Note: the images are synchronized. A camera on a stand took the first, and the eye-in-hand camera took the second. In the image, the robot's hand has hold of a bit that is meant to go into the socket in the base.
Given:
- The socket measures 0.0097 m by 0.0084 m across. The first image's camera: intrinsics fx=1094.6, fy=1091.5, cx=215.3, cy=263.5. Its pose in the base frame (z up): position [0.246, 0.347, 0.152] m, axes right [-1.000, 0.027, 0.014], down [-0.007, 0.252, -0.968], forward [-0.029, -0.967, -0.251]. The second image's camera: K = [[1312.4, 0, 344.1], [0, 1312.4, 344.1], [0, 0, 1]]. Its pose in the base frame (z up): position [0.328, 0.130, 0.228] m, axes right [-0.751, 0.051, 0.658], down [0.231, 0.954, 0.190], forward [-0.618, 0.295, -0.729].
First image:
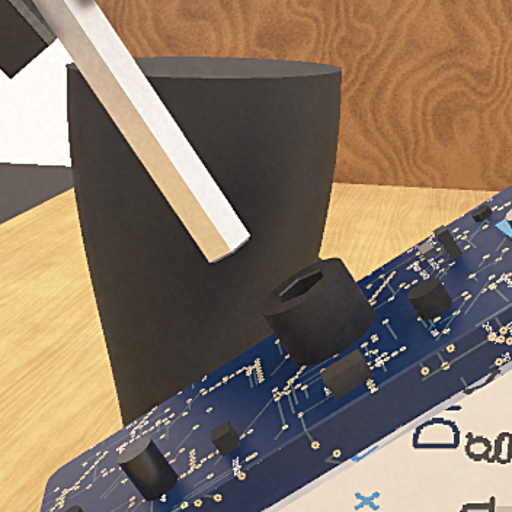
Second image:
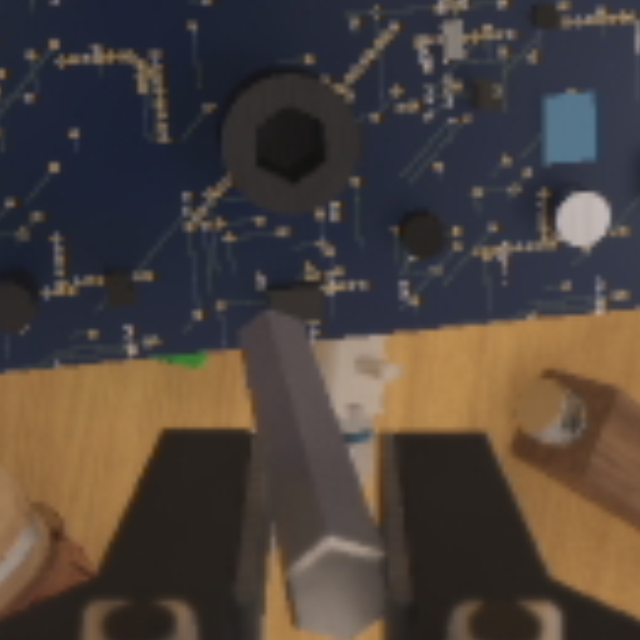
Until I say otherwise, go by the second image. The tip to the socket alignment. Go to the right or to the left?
Right
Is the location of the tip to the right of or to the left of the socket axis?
Left
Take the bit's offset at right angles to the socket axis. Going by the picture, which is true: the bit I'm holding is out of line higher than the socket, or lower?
lower
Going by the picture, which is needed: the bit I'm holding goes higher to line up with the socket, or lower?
higher
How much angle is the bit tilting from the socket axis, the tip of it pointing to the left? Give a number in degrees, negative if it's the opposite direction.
0
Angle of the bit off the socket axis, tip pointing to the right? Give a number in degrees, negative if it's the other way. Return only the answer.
0
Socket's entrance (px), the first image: [300, 285]
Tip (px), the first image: [229, 248]
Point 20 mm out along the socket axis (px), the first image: [242, 196]
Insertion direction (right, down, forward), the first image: [0.54, 0.81, 0.23]
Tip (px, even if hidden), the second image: [272, 342]
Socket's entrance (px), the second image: [291, 145]
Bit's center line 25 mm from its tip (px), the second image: [292, 416]
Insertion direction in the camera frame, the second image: [-0.13, -0.30, 0.95]
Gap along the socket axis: 17.9 mm
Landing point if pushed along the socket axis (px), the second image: [262, 302]
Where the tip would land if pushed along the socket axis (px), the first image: [287, 336]
